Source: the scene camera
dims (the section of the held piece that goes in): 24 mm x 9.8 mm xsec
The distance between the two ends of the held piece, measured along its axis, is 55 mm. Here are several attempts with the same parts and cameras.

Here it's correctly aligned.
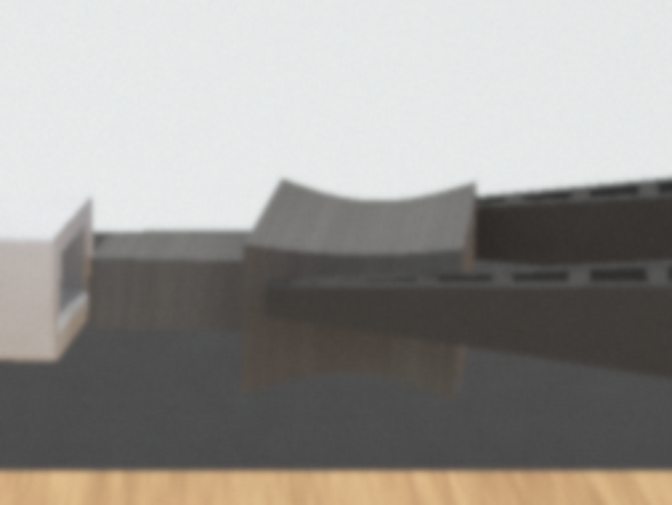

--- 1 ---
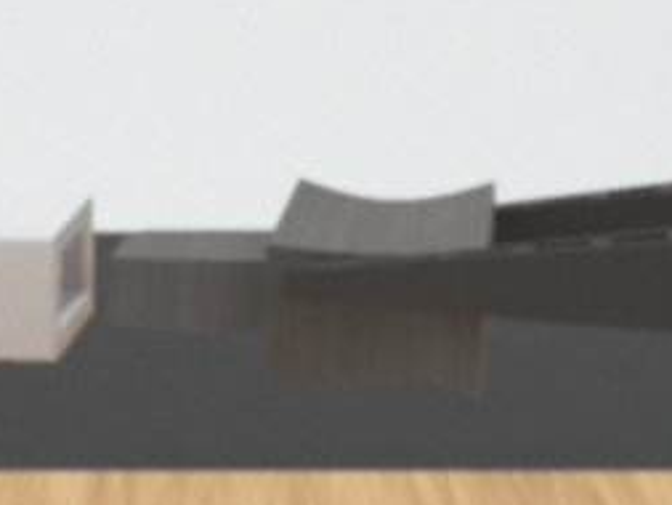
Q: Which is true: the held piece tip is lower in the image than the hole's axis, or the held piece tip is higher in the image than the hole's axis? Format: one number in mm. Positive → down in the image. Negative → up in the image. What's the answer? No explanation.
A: 0.0

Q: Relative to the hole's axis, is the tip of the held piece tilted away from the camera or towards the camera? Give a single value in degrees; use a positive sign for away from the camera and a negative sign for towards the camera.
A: -0.3

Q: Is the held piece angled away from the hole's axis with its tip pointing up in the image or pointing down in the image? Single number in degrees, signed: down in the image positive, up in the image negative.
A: 0.1

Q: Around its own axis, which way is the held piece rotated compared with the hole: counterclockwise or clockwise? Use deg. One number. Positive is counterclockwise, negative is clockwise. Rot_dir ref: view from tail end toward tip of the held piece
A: 0.0
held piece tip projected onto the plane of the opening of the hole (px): (73, 275)

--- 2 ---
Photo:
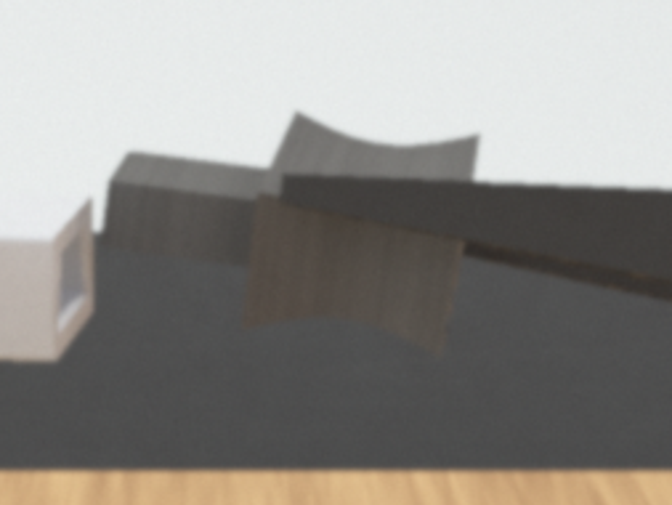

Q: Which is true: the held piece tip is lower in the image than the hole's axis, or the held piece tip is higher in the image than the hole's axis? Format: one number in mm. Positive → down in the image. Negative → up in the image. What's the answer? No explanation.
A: -12.4

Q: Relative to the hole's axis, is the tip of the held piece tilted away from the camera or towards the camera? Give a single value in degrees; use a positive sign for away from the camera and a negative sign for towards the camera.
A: -1.3

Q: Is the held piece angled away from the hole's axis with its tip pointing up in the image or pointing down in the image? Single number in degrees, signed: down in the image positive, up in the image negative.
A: -6.3

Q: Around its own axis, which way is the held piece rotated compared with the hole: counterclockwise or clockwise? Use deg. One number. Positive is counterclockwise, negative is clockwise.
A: 4.5
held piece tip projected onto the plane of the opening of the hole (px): (100, 194)

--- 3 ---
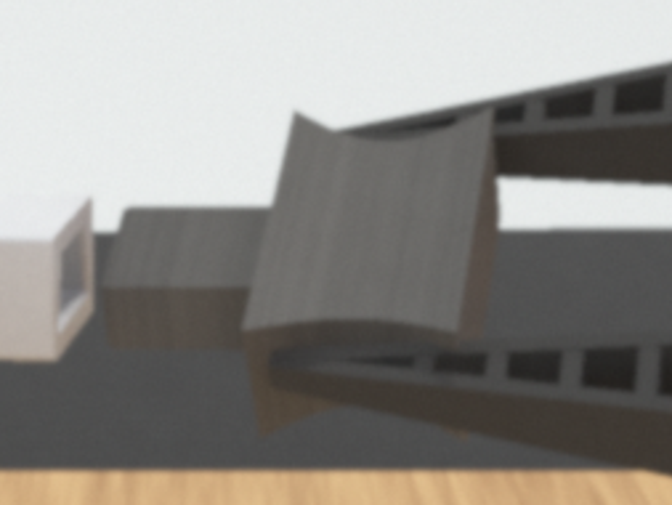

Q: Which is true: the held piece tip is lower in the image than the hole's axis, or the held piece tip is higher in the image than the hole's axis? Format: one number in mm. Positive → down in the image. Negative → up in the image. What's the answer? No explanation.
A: -0.9

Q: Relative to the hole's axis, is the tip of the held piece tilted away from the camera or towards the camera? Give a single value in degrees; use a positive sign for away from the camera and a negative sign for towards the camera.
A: 5.0

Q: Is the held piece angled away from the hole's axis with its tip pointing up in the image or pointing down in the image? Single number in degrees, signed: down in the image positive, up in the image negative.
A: 1.2

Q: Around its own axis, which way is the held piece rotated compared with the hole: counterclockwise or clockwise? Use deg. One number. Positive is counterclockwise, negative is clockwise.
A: 29.1
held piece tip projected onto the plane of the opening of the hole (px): (79, 269)

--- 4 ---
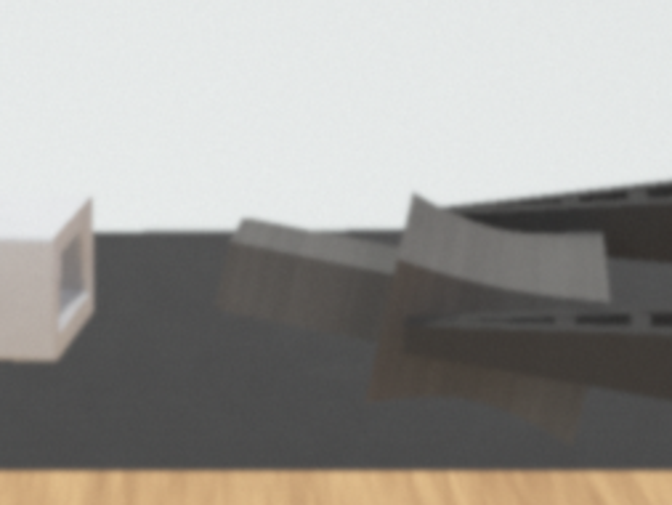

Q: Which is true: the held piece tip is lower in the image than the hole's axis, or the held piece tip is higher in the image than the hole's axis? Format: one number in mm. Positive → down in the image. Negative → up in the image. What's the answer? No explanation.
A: -3.0

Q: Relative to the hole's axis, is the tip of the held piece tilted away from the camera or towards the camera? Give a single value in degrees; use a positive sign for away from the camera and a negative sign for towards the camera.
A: -3.4

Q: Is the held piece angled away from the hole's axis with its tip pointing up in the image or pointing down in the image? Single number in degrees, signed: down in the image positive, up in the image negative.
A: -10.1

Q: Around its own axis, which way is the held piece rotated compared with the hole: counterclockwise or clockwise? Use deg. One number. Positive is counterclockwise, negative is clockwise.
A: -0.1
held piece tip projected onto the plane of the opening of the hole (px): (83, 256)

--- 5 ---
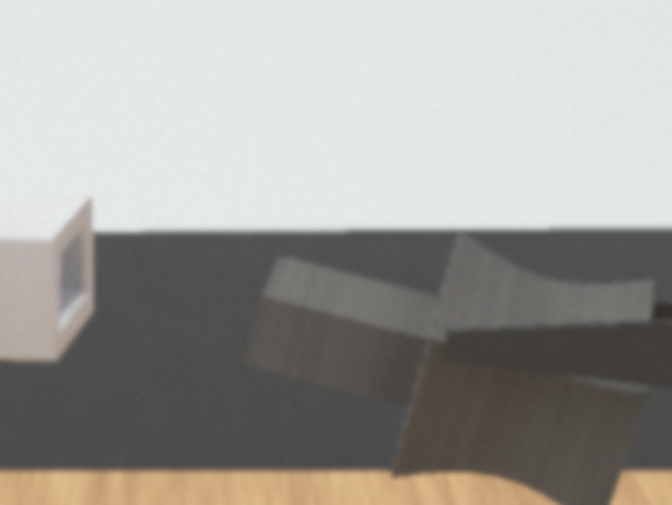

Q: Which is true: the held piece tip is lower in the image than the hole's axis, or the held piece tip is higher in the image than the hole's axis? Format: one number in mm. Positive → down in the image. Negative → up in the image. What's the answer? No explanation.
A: 3.7

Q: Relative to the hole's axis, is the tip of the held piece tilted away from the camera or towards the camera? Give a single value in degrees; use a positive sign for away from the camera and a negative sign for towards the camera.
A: -2.9

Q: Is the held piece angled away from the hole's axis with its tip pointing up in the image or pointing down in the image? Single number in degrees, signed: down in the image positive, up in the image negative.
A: -13.2

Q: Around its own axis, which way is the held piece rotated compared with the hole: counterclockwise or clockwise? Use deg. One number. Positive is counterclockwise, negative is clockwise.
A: 5.9
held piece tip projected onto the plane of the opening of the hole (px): (68, 300)

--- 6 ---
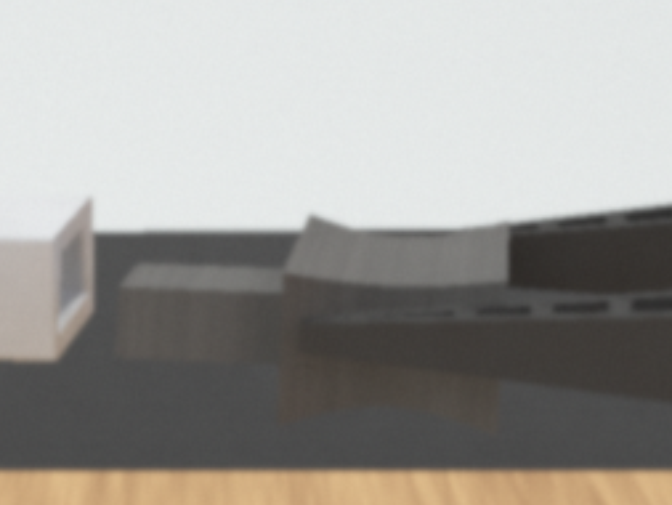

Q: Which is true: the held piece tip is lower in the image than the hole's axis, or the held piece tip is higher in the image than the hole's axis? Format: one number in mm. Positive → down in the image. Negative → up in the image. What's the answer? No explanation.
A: 4.5

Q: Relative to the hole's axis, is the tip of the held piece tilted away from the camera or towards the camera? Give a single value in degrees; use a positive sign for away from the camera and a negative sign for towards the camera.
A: -1.5

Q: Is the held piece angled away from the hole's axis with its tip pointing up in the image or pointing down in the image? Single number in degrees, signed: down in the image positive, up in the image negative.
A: -0.7

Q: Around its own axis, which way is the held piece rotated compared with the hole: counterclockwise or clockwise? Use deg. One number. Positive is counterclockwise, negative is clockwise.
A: -2.2
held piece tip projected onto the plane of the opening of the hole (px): (64, 306)

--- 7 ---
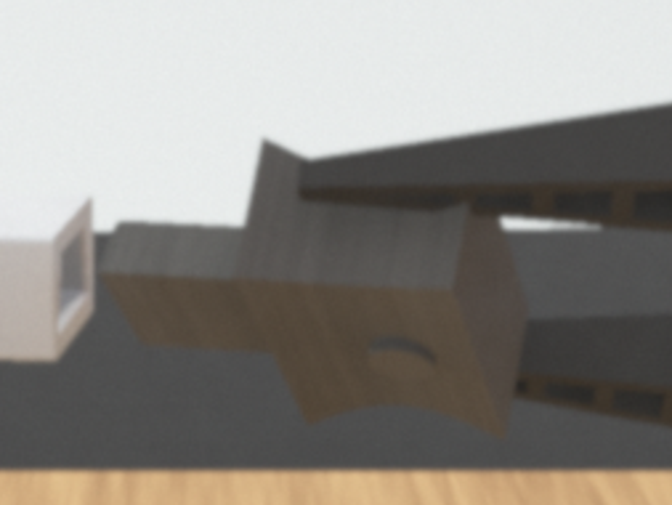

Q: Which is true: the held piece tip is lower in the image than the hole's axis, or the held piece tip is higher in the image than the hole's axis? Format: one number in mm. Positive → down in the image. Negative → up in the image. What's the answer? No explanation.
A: 0.3

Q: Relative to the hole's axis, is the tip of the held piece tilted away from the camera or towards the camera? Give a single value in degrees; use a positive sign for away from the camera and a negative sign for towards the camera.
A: 10.2

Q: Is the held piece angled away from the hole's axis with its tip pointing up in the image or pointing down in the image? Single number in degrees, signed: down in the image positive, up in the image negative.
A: -1.7

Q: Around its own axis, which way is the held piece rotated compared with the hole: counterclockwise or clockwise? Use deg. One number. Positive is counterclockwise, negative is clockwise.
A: -39.4
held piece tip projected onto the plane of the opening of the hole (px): (66, 277)
